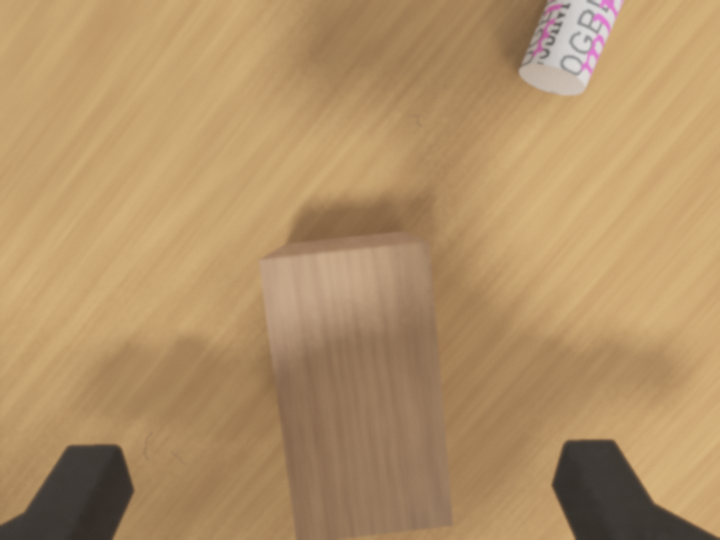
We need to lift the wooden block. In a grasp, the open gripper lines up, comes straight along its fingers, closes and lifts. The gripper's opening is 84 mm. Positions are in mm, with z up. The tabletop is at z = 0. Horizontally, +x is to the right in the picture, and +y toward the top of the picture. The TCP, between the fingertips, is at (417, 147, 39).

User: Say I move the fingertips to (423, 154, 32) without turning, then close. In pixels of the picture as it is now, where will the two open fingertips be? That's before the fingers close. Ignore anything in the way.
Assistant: (170, 418) and (573, 414)

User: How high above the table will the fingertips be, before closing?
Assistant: 32 mm

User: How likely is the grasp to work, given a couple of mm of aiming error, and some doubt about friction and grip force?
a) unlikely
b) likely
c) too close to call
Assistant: b

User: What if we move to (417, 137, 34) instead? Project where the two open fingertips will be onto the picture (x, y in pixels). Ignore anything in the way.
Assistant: (143, 498) and (543, 493)

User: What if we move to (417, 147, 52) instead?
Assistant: (93, 509) and (590, 502)

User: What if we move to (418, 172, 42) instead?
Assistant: (116, 348) and (572, 346)
